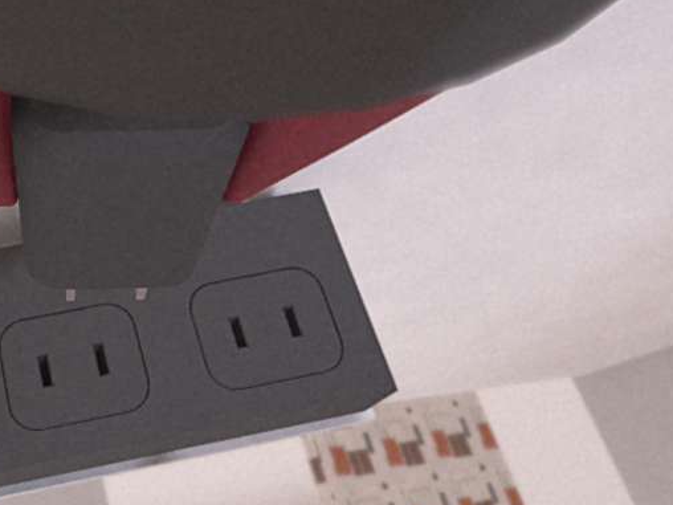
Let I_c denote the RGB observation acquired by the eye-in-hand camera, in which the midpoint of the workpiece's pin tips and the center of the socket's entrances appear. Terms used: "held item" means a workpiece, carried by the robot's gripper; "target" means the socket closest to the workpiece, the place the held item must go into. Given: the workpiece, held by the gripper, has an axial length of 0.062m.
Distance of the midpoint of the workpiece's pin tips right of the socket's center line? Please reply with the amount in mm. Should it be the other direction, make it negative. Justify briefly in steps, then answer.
Tip at [104, 284], socket at [73, 364]
Gap along the axis ≈ 35.4 mm
Pushed straight in, it lands at [97, 339]
Its miss has a component of 22.3 px right
Scale that way ≈ 4.51 px/mm
Offset = 22.3 / 4.51 = 4.9 mm
Answer: 4.9
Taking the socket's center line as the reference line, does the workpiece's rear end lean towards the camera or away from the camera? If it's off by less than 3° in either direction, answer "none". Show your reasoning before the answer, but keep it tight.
If it were straight, the workpiece would be seen about 20° from end-on
It's seen about 22° from end-on
Its rear end leans 22 - 20 = 2° away from the camera, so its tip points towards the camera
Answer: none
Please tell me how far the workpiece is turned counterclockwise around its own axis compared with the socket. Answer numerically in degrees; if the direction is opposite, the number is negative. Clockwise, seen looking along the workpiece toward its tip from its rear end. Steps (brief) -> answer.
Across its tip, its midline runs from [65, 285] to [142, 284]
Matched to the socket, that would run from [66, 292] to [141, 277]
So it's rolled about 10° clockwise
Answer: -10
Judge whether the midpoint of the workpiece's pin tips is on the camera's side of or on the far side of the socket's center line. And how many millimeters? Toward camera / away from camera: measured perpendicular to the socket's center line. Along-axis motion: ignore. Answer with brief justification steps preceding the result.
Tip at [104, 284], socket at [73, 364]
Gap along the axis ≈ 35.4 mm
Pushed straight in, it lands at [97, 339]
Its miss has a component of 26.9 px away from the camera
Scale that way ≈ 4.41 px/mm
Offset = 26.9 / 4.41 = 6.1 mm
Answer: far side, 6.1 mm
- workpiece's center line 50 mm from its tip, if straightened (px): [121, 149]
